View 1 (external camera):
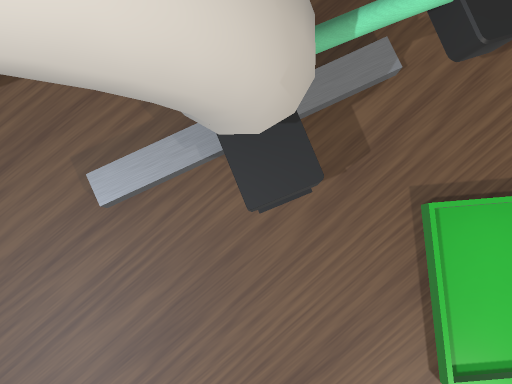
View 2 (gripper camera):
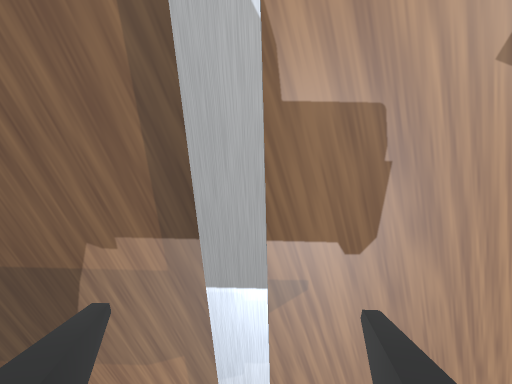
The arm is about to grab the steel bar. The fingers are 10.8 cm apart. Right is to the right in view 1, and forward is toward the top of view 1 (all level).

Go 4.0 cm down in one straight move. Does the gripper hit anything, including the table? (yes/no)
yes
